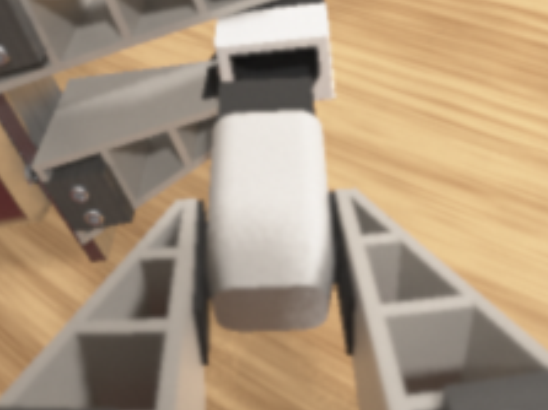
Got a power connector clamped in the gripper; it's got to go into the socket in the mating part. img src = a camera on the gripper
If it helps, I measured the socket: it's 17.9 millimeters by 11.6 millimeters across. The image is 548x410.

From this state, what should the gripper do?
Swing the power connector's tail end 4° towards the camera, pivoting on its tip. Turn it 5° counterclockwise, as seen from its tail end. Move the power connector 2 mm right. Then slide it straight in.
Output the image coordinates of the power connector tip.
[267, 100]
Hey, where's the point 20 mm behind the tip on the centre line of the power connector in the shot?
[268, 177]
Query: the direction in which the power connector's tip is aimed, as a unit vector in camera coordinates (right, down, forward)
[-0.02, -0.60, 0.80]
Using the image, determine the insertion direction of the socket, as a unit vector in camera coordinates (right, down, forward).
[0.00, -0.54, 0.84]
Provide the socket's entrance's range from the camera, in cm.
15.2 cm
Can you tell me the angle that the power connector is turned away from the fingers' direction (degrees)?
10
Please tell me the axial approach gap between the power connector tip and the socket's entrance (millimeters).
9
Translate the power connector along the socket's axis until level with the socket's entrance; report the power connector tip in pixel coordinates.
[267, 73]
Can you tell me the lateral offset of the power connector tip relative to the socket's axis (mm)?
2
